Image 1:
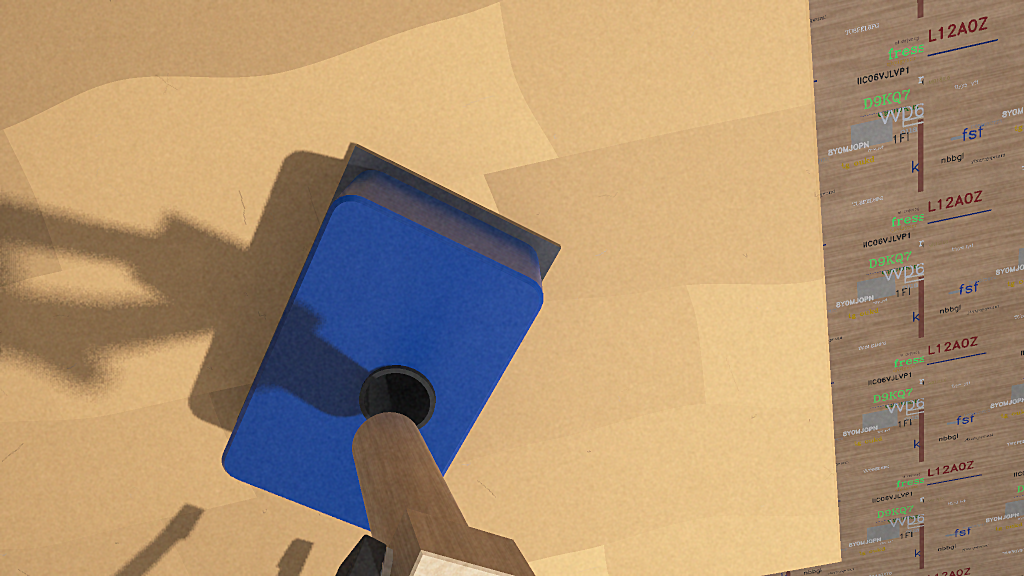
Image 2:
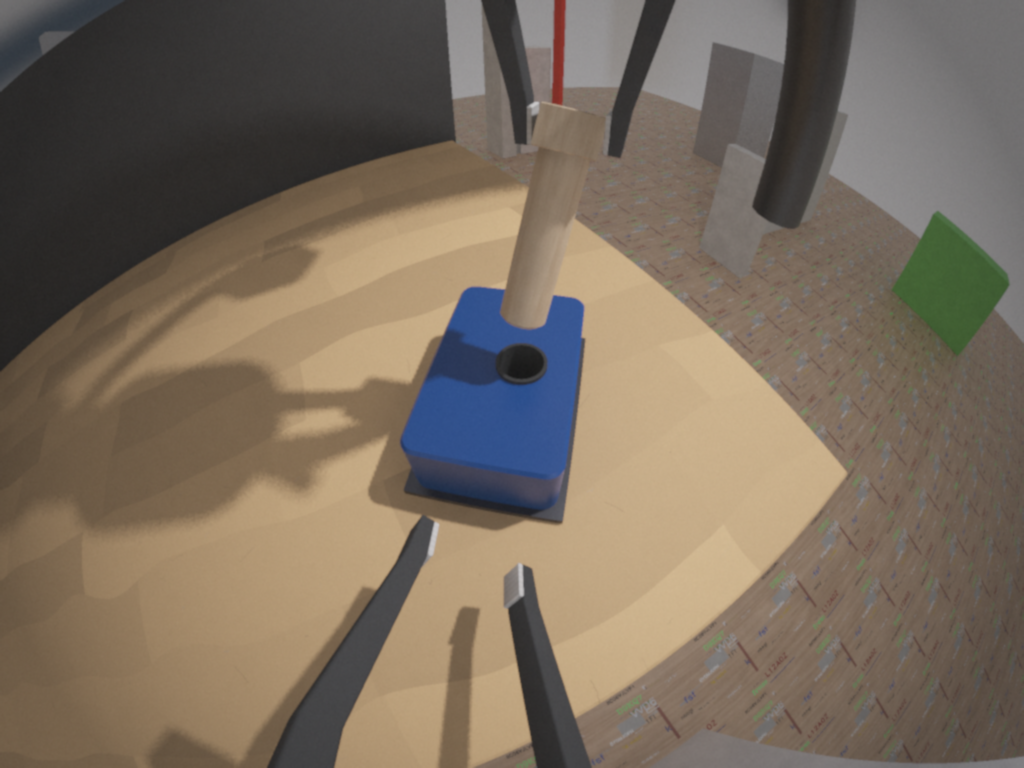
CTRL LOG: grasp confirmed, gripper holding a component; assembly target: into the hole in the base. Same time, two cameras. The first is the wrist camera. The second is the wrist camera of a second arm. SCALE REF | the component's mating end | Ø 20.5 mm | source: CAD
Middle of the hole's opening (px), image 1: (397, 402)
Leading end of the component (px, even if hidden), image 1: (386, 442)
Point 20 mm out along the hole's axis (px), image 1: (387, 435)
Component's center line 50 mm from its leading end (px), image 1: (414, 520)
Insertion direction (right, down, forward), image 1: [-0.01, -0.37, 0.93]
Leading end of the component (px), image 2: (521, 320)
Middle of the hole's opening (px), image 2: (521, 361)
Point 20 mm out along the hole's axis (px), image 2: (521, 332)
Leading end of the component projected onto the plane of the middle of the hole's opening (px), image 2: (521, 359)
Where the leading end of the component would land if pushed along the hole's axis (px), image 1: (398, 398)
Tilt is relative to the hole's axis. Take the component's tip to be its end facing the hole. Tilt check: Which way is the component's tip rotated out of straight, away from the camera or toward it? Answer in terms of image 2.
The tip is rotated 17° toward the camera.
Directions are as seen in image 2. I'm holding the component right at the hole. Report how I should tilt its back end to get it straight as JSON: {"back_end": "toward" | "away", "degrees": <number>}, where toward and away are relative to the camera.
{"back_end": "toward", "degrees": 17}
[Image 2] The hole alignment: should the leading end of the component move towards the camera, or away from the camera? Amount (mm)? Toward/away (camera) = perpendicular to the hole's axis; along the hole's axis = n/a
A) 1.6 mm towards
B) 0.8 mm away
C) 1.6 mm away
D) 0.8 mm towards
A
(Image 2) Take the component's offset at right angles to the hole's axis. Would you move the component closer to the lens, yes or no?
Yes
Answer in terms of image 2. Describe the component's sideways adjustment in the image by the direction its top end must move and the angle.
Left, 13°
